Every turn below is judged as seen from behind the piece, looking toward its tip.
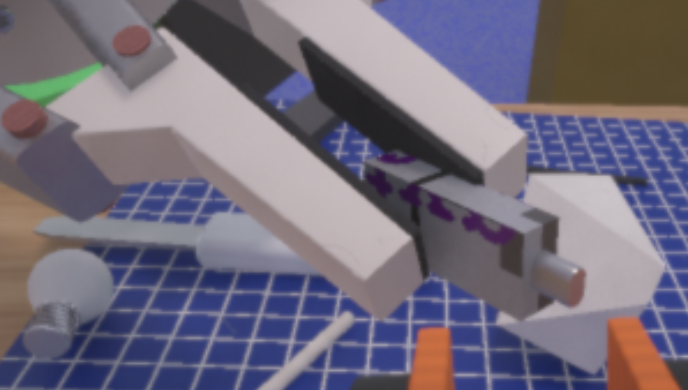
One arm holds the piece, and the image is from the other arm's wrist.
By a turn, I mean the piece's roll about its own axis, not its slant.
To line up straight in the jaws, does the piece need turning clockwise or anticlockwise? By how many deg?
Clockwise, 25°

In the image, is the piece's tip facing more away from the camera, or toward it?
Toward

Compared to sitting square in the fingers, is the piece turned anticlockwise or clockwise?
Anticlockwise
